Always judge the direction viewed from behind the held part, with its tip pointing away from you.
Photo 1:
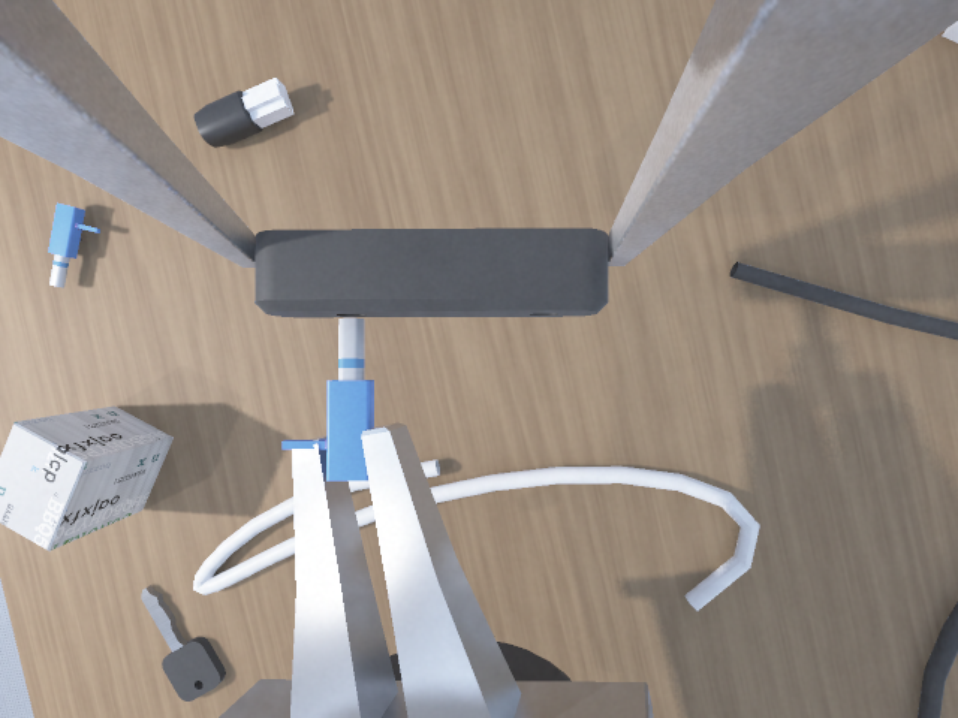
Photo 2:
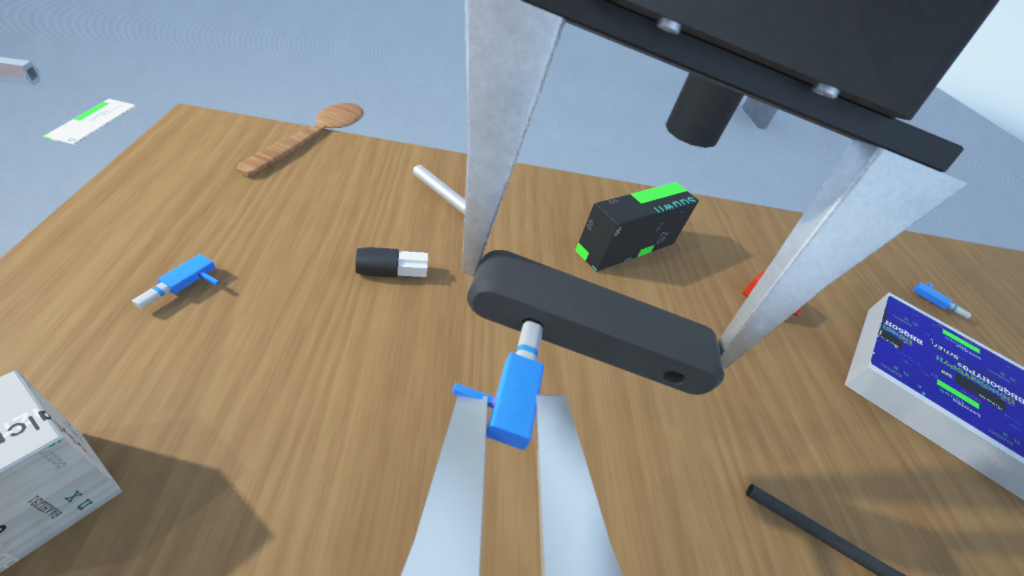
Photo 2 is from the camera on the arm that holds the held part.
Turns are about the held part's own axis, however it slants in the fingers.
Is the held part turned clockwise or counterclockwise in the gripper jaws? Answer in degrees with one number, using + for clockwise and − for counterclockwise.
18
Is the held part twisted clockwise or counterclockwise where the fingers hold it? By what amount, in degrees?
18 degrees clockwise
